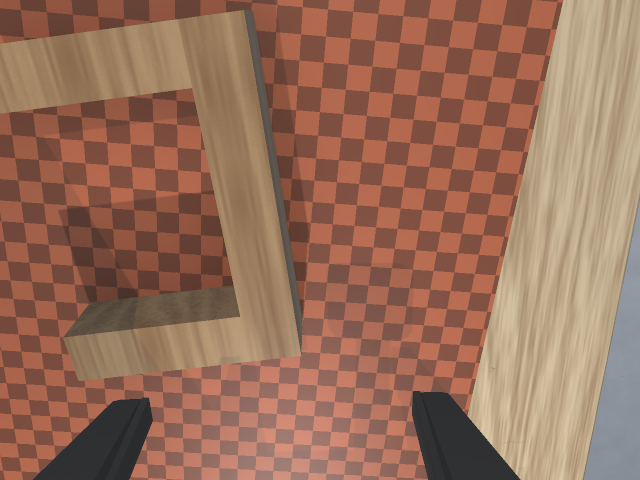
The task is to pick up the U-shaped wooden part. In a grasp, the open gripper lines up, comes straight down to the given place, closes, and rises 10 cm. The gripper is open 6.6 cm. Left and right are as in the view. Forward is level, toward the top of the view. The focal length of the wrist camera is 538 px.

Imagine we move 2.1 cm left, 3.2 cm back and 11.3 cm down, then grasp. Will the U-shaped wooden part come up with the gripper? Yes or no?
Yes
